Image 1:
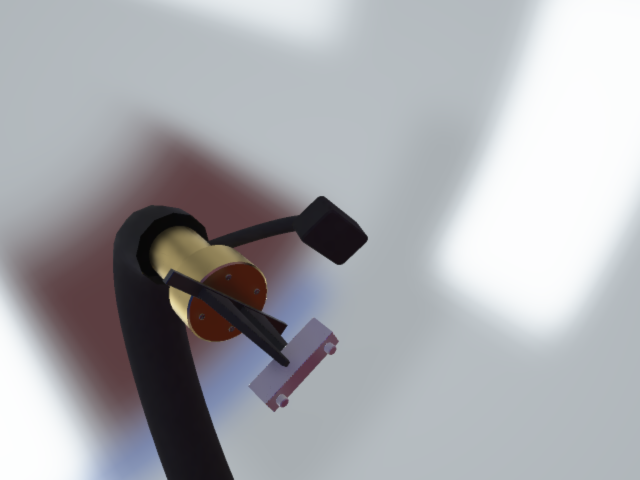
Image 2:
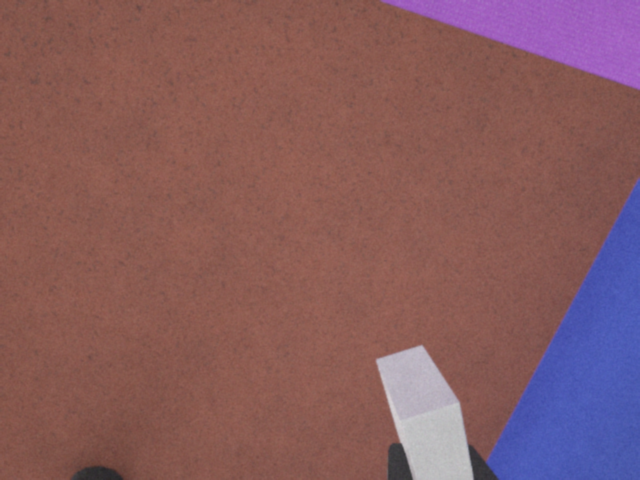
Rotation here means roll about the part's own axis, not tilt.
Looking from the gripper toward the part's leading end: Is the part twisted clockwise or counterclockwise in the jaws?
Counterclockwise
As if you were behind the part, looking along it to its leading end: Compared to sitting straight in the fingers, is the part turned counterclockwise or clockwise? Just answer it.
Counterclockwise
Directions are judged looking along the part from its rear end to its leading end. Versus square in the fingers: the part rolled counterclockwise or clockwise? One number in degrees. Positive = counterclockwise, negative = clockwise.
17
